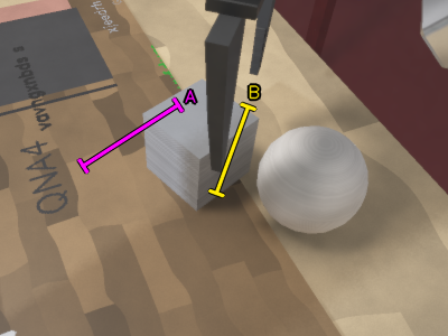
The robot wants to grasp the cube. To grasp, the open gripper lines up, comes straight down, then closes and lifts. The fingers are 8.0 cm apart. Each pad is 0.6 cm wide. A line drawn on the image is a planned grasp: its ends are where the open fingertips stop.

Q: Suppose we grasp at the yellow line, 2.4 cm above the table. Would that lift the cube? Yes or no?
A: No
